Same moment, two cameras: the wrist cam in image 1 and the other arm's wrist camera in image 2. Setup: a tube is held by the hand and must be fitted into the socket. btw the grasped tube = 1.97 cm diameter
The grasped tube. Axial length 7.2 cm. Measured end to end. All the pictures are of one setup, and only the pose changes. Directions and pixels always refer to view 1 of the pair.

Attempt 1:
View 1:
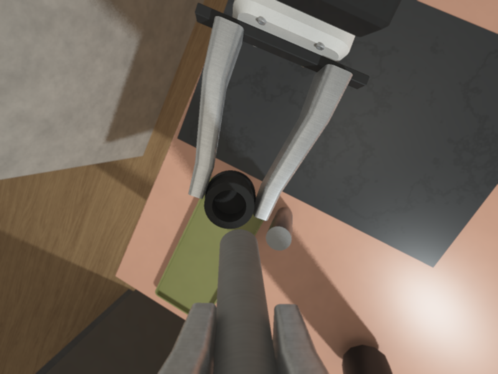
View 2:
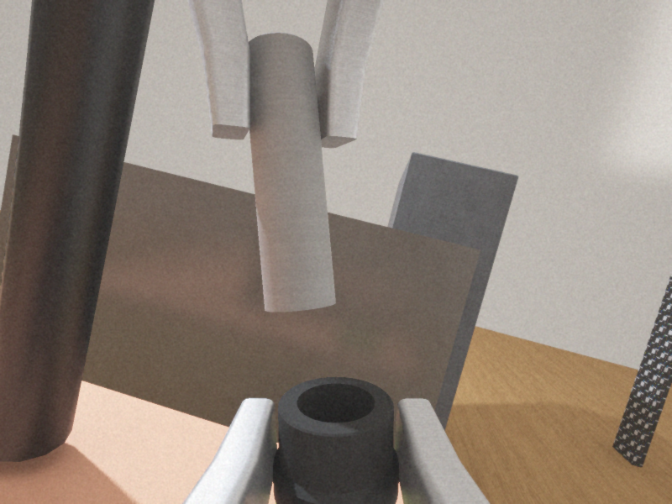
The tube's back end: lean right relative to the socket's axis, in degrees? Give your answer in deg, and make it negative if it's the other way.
3
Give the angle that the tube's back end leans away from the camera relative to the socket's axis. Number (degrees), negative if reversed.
8
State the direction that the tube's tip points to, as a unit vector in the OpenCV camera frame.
[-0.07, -0.43, 0.90]
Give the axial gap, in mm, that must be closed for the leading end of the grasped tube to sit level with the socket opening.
22.6 mm

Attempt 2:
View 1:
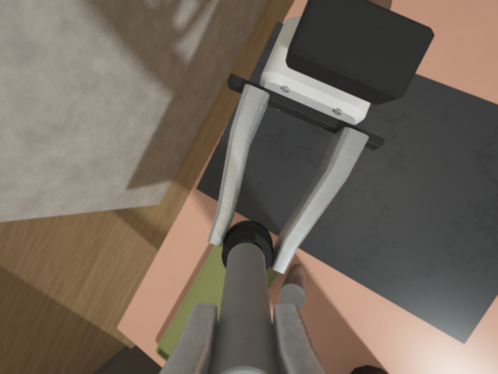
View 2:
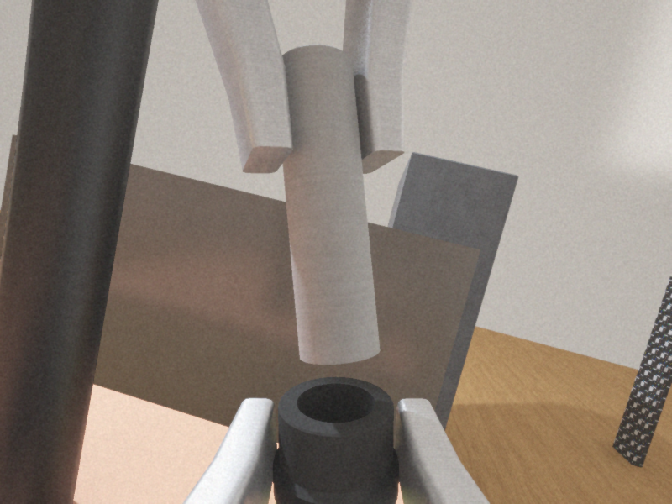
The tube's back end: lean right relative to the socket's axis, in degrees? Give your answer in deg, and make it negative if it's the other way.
3
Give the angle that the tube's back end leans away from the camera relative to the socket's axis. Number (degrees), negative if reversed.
8
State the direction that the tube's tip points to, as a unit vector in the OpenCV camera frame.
[0.00, -0.25, 0.97]
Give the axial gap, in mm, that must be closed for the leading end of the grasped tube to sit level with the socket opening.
14.0 mm

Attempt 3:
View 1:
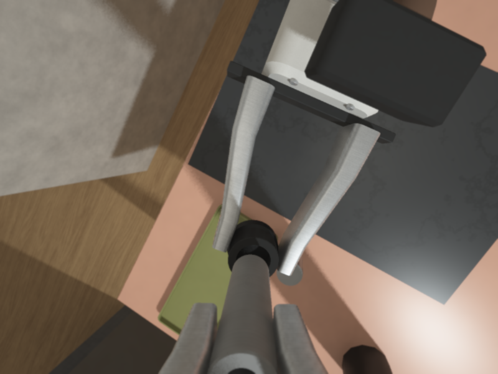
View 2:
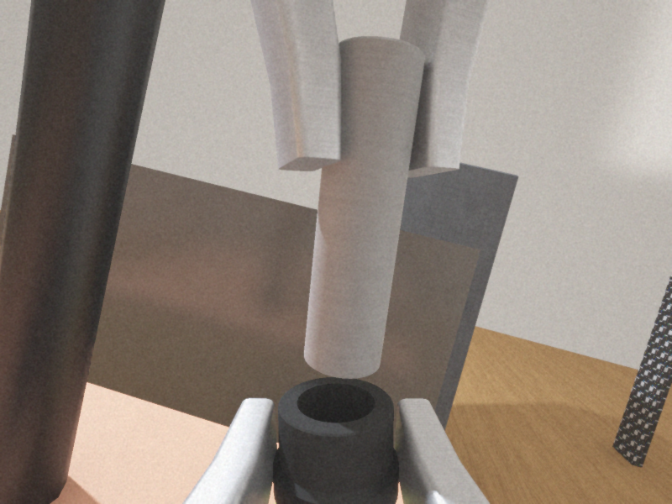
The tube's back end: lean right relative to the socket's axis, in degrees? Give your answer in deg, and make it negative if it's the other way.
-2
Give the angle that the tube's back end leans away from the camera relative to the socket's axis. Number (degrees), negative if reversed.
-9
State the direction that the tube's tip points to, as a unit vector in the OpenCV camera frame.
[0.04, -0.10, 0.99]
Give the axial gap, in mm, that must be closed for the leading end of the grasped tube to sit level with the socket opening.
11.4 mm

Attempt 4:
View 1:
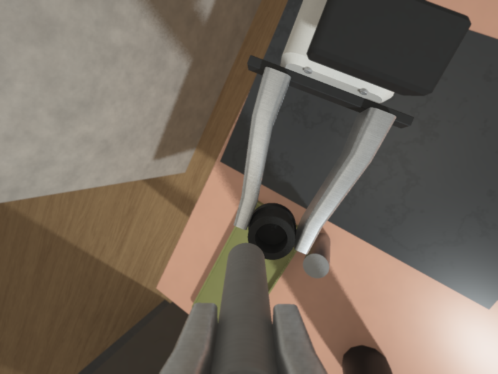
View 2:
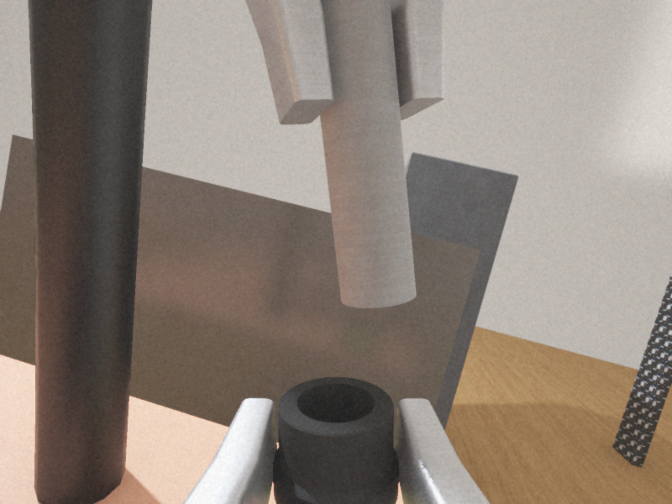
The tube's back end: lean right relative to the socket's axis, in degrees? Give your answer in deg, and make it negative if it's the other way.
7
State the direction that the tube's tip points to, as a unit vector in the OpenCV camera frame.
[0.00, -0.25, 0.97]
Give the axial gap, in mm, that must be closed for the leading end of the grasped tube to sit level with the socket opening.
26.2 mm
